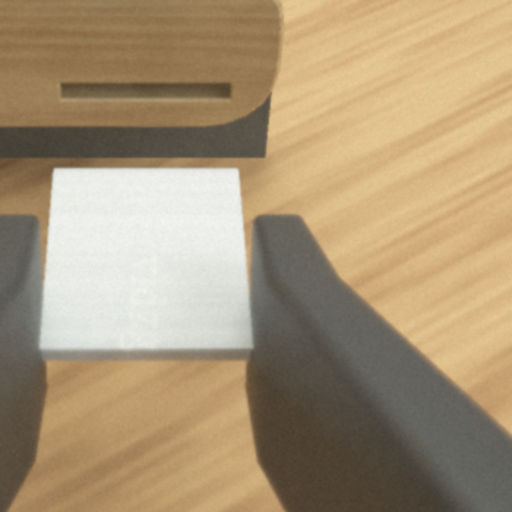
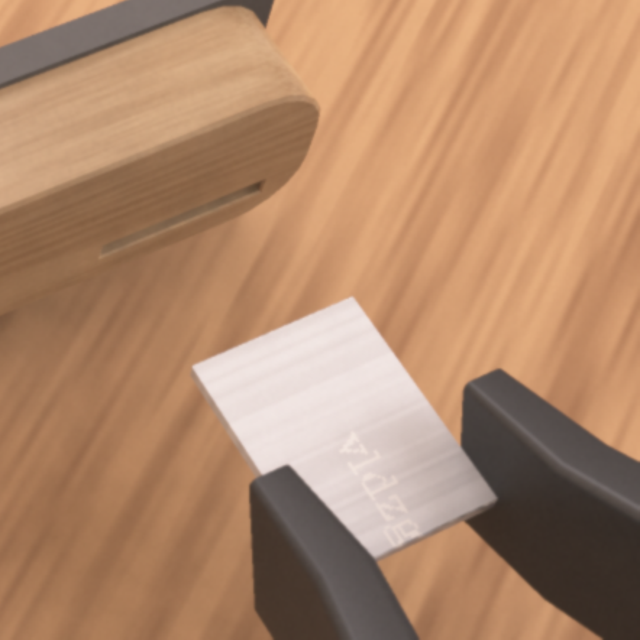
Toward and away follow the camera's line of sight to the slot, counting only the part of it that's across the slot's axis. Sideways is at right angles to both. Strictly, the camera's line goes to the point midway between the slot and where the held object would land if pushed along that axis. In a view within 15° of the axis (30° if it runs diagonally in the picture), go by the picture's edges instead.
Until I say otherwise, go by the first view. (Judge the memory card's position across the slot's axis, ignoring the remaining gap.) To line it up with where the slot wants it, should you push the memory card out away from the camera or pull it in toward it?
Push out
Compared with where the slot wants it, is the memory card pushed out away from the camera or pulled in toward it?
Pulled in
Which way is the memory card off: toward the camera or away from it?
Toward the camera, 3.3 mm.
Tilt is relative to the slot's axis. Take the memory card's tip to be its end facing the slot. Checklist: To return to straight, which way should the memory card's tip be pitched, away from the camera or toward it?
The tip should be pitched 2° toward the camera.
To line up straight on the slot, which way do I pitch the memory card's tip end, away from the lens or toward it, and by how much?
Toward the lens, 2°
